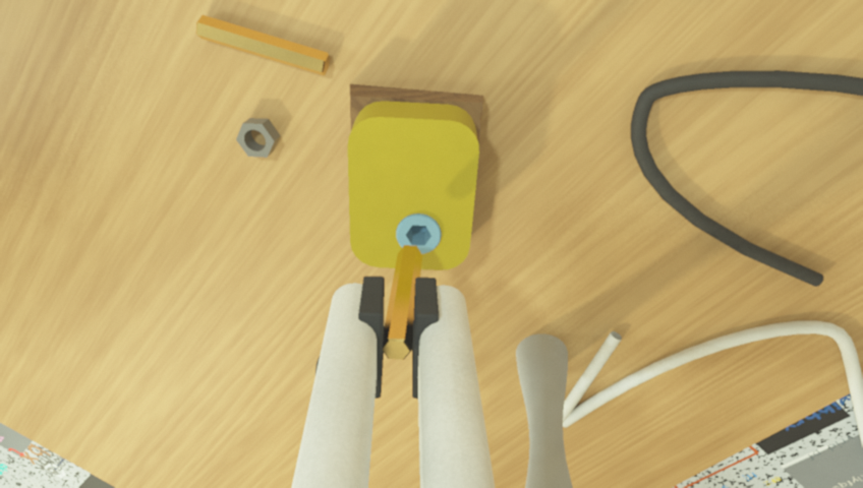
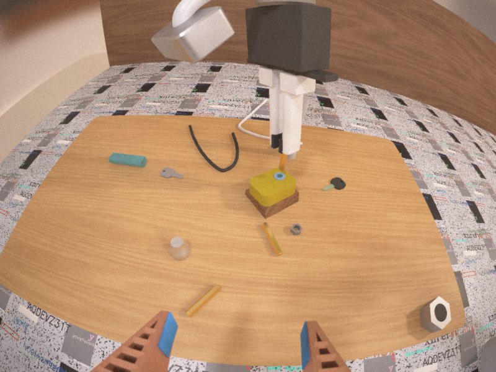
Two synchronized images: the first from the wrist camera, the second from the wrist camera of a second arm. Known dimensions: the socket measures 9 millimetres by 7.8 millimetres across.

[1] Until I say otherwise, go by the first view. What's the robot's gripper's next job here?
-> Tilt the held driver bit's back end 2.3° right and 2.2° closer to the camera, pivoting on its tip. Shift the held driver bit 2.3 mm right. Then push it straight in.

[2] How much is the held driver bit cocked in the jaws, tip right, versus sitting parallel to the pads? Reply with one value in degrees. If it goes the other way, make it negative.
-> +4.6
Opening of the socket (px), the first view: (418, 235)
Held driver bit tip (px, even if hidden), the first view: (410, 253)
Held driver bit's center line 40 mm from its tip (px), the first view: (397, 337)
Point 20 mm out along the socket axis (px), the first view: (416, 267)
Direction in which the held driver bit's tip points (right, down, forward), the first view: [0.05, -0.53, 0.85]
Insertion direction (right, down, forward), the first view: [0.01, -0.50, 0.87]
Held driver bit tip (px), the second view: (281, 169)
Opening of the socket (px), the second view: (279, 175)
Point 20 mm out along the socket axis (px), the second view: (280, 163)
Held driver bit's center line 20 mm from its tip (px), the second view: (283, 156)
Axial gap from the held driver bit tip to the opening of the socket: 12.1 mm
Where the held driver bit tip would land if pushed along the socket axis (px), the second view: (280, 176)
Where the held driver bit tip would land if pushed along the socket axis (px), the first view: (411, 235)

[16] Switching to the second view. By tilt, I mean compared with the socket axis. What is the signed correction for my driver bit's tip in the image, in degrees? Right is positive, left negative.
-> 3.1°

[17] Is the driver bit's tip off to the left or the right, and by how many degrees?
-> The left, 3.1°
